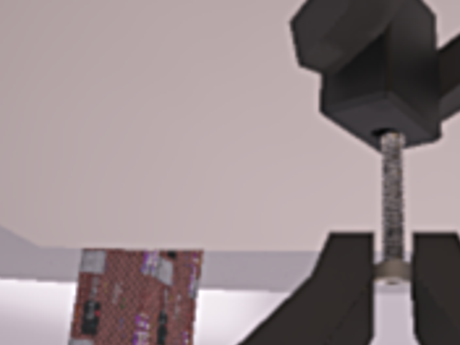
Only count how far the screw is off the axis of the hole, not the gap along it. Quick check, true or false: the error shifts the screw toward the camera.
True
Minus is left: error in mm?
2.0 mm
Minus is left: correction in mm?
-2.0 mm
